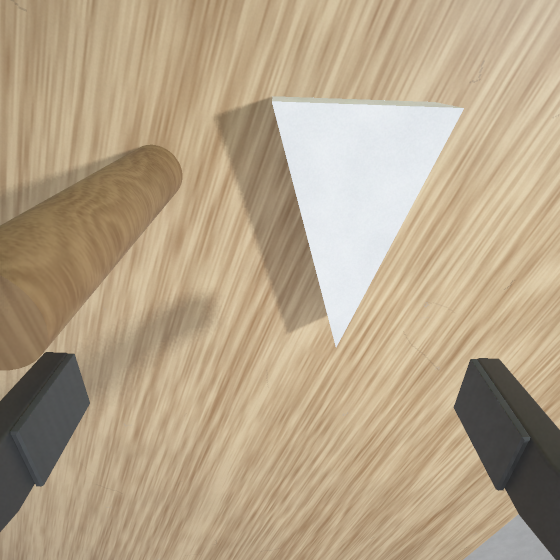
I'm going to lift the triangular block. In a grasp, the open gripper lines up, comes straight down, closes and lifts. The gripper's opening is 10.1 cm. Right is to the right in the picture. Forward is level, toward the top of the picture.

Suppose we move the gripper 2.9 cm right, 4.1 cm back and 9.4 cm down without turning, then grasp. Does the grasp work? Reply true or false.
true

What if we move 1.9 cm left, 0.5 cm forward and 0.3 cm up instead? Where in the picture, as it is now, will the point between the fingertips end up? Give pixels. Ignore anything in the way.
[200, 375]

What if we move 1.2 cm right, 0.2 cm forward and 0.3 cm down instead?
[318, 367]

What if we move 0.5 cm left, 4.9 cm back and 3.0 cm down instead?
[261, 419]

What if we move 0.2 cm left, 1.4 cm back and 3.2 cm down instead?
[268, 346]
